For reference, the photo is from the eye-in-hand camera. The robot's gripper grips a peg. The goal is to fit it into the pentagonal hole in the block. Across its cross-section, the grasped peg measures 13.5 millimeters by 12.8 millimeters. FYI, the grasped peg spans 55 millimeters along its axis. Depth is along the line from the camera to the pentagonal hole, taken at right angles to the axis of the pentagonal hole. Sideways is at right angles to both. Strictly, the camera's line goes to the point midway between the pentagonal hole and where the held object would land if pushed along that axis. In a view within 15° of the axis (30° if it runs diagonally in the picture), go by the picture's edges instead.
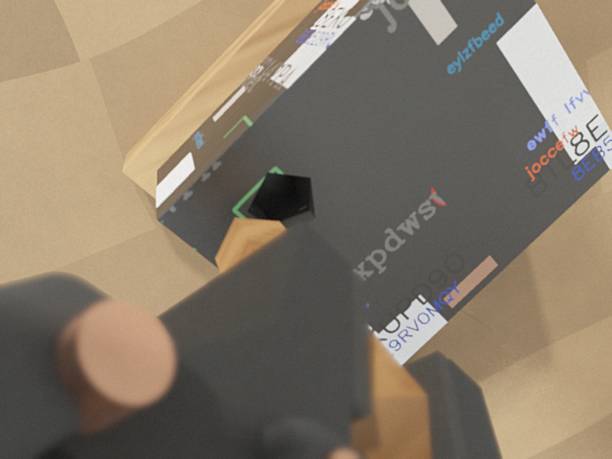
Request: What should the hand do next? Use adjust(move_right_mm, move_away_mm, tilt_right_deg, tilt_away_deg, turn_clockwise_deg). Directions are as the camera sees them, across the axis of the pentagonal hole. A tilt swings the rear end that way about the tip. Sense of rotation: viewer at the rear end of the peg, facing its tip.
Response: adjust(9.2, -2.1, -3, 3, 0)
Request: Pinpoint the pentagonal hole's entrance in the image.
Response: [284, 204]
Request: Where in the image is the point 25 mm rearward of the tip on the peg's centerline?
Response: [286, 307]
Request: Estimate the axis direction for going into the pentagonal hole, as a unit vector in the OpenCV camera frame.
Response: [-0.25, -0.36, 0.90]
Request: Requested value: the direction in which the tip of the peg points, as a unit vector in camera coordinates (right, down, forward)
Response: [-0.28, -0.29, 0.91]
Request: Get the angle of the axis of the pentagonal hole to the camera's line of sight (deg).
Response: 23
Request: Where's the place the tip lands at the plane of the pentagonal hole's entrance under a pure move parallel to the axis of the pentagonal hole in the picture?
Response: [247, 234]
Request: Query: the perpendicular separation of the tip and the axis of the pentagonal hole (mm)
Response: 9.5
